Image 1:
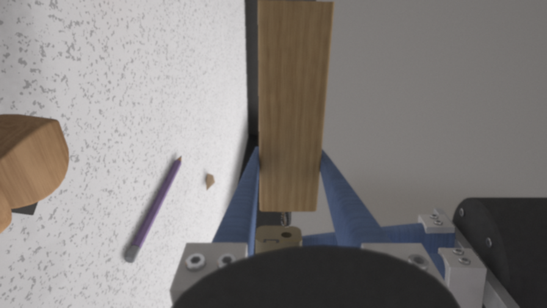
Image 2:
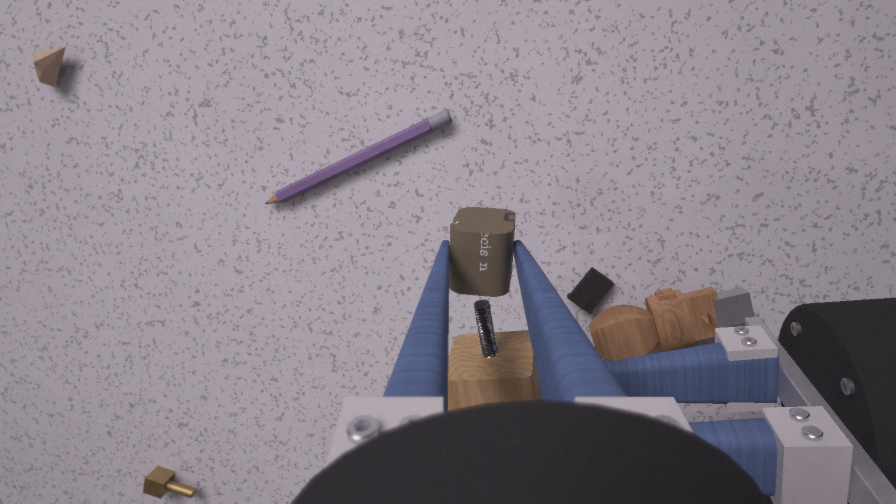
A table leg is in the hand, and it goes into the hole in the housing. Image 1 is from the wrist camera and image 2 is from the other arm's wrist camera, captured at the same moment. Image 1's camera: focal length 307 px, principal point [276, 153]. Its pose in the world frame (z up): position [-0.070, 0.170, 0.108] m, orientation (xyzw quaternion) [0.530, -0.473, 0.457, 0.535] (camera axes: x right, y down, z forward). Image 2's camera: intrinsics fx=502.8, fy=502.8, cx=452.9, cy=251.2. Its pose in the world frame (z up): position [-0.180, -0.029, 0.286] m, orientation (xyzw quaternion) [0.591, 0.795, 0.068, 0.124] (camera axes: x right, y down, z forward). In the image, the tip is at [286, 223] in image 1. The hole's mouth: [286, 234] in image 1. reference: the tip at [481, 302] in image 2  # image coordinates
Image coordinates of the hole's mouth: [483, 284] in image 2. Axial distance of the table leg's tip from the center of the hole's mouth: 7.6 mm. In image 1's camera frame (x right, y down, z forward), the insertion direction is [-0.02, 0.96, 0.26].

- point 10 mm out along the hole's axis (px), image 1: [286, 220]
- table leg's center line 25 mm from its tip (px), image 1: [287, 189]
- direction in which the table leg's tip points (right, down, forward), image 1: [-0.02, 0.90, 0.44]
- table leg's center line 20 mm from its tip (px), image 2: [489, 351]
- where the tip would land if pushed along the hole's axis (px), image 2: [482, 283]
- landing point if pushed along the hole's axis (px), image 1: [285, 234]
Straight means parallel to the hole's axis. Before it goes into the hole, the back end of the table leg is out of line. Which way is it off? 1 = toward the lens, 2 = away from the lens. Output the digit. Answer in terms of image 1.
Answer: 1
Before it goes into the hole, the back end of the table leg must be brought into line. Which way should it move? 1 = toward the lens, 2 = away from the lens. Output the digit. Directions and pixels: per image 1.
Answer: 2
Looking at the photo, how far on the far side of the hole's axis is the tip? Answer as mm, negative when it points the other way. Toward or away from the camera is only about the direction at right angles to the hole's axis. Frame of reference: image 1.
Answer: 0.5
